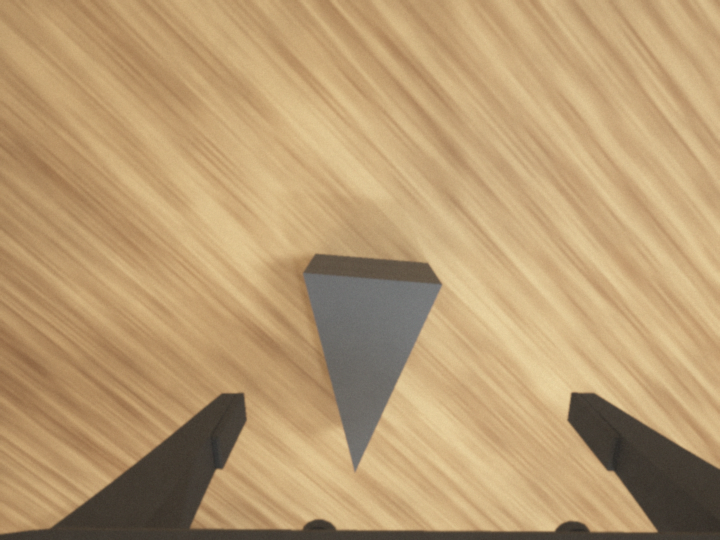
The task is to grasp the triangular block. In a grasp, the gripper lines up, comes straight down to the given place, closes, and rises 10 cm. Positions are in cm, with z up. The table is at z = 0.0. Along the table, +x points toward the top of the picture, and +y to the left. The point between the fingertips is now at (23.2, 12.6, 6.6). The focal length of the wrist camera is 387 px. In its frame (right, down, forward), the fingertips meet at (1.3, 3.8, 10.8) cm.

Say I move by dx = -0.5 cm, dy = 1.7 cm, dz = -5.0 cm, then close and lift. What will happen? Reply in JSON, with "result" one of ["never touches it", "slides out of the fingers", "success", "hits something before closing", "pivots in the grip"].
{"result": "success"}

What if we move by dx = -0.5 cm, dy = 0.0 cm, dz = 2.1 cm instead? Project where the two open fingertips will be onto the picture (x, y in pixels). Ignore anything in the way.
(220, 475) and (611, 477)

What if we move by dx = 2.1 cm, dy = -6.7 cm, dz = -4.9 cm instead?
(452, 285) and (688, 283)

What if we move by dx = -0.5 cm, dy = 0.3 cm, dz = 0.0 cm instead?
(238, 421) and (556, 421)

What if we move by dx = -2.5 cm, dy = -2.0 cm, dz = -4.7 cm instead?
(331, 394) and (551, 394)
